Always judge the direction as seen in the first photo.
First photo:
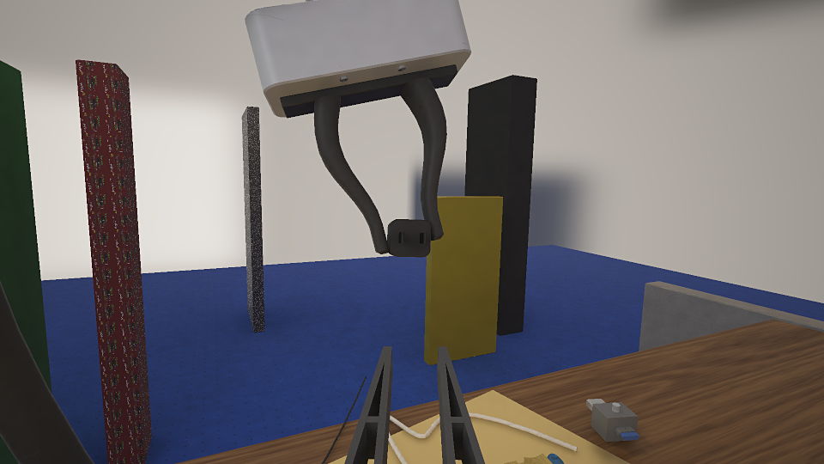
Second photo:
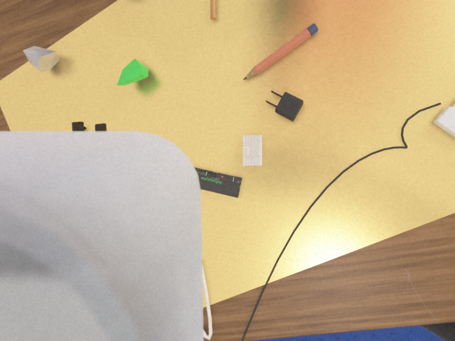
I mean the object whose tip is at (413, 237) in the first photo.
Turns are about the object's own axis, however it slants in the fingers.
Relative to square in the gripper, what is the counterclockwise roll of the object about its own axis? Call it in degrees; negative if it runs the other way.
-16.1
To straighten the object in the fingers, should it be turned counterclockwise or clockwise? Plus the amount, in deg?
Counterclockwise, 16.1 degrees
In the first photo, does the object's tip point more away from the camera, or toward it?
Toward
